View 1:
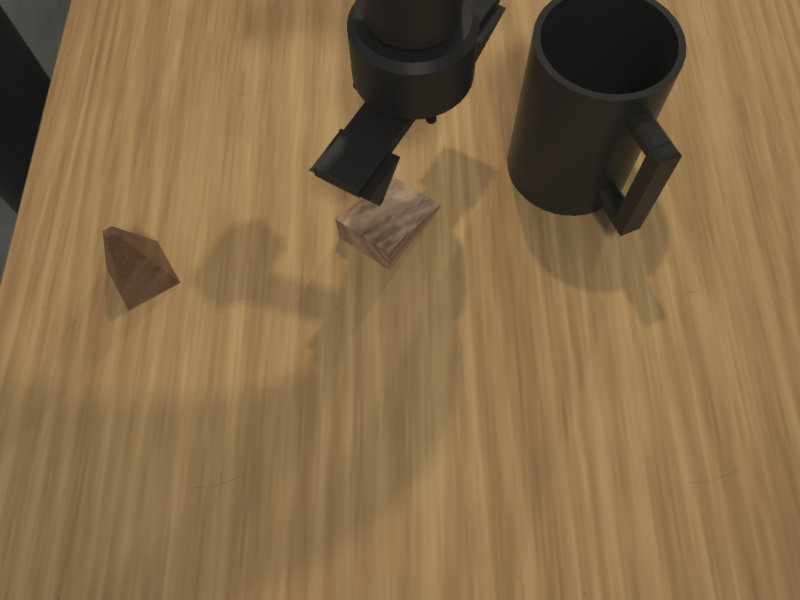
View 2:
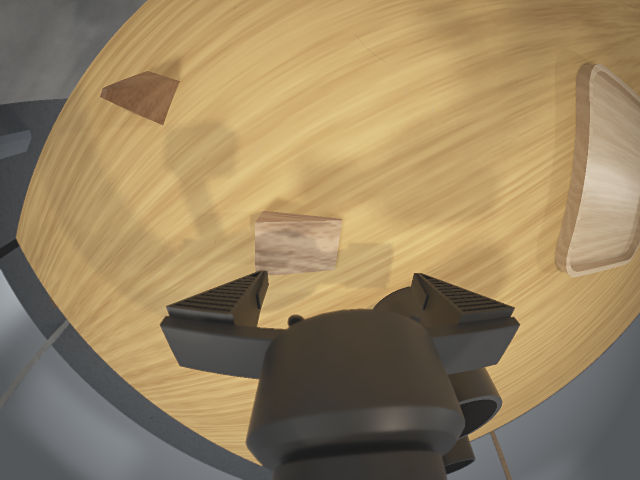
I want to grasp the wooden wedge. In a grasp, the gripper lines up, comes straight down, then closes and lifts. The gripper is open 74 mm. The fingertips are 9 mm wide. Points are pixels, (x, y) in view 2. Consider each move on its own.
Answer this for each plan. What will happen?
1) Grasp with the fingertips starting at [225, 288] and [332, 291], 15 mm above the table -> The fingers miss it, and close on air.
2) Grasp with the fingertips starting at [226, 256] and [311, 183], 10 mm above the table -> It slips out as the fingers close.
